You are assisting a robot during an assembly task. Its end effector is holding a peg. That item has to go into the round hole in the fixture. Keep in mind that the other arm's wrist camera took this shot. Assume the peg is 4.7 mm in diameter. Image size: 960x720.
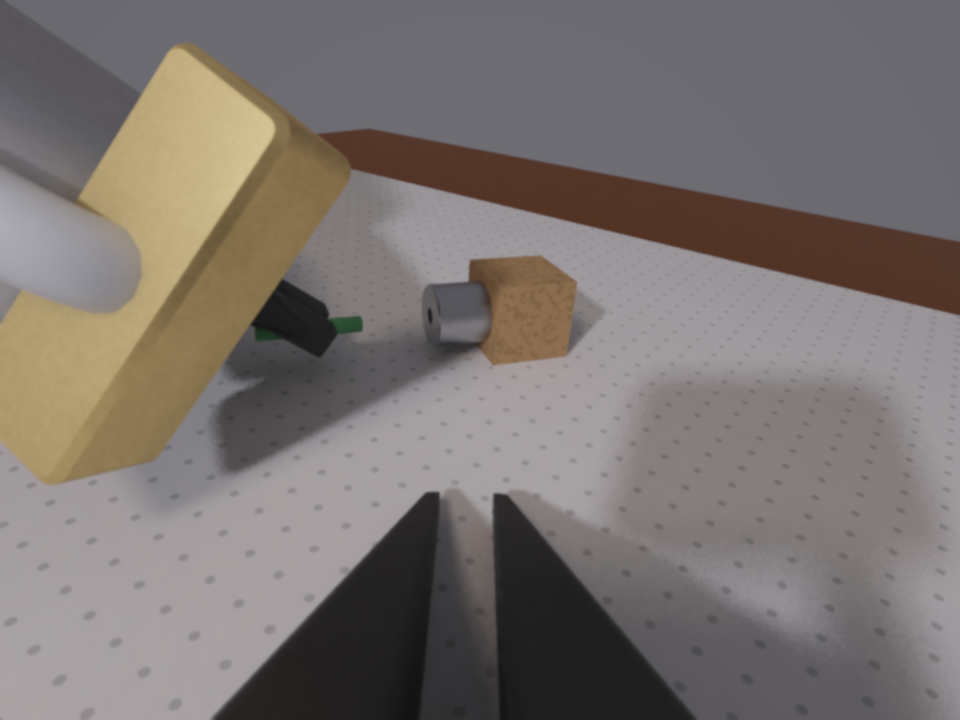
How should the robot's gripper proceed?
It's lined up and straight, so guide it straight in.
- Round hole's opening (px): [430, 315]
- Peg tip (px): [361, 323]
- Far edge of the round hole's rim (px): [427, 316]
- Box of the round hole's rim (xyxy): [427, 307, 432, 324]
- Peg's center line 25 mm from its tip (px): [269, 332]
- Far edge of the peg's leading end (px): [360, 323]
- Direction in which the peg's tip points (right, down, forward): [0.93, -0.11, 0.34]
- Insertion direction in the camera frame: [0.93, -0.11, 0.34]
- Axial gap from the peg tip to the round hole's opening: 20.3 mm
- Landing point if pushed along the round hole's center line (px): [430, 317]
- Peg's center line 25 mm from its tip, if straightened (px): [269, 332]
